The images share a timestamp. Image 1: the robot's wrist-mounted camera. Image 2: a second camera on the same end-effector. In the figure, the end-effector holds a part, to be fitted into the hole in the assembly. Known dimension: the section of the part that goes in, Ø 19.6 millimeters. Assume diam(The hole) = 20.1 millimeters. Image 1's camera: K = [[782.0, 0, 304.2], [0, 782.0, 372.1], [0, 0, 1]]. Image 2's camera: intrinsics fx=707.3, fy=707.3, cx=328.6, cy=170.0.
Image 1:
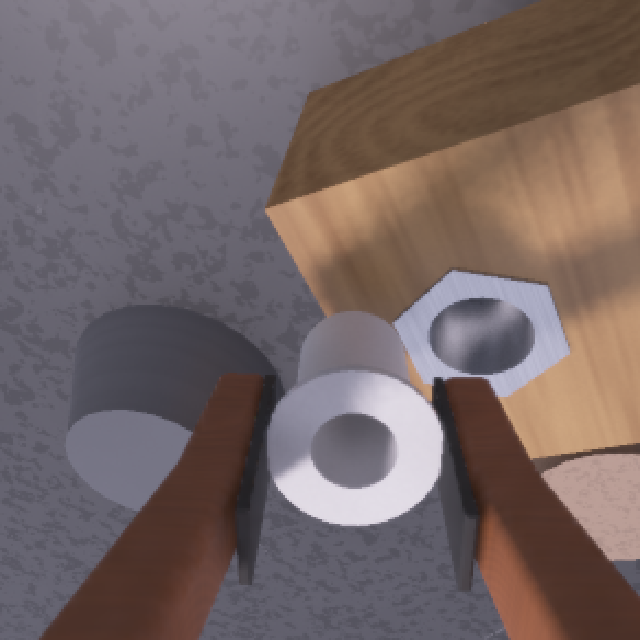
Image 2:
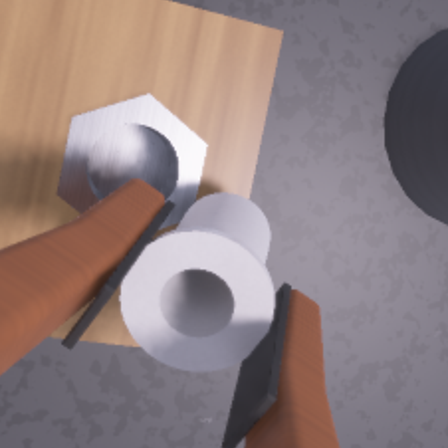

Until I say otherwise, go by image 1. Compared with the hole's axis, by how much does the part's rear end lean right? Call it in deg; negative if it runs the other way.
7

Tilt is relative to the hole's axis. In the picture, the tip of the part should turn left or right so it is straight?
right

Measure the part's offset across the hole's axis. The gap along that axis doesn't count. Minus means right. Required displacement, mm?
-23.5 mm

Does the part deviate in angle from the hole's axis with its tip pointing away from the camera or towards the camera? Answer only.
Away

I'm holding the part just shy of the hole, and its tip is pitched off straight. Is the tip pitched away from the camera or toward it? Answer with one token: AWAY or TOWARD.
AWAY
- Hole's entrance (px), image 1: (481, 338)
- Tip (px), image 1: (352, 360)
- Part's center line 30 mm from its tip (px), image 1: (353, 439)
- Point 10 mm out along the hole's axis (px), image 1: (479, 374)
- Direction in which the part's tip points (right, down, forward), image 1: [0.05, -0.42, 0.91]
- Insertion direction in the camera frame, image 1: [0.18, -0.70, 0.69]
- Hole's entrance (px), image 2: (133, 168)
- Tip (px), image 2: (225, 235)
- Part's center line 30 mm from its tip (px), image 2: (200, 294)
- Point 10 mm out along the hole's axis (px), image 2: (136, 171)
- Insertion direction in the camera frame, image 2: [-0.31, -0.06, 0.95]
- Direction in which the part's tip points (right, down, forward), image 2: [0.01, -0.26, 0.97]
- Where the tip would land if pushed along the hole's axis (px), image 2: (218, 229)
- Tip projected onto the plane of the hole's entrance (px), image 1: (359, 324)
